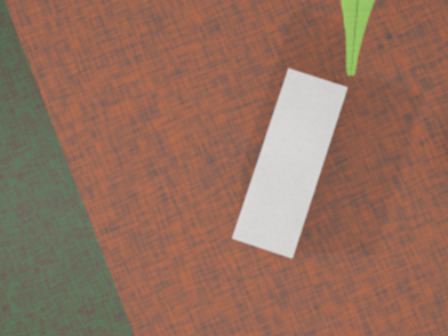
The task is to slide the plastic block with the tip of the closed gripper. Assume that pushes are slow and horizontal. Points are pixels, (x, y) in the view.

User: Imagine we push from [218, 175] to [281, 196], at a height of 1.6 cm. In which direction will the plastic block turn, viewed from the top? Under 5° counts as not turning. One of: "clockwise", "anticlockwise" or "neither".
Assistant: anticlockwise

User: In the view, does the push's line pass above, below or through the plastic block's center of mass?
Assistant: Below it

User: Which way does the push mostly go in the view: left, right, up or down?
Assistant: right
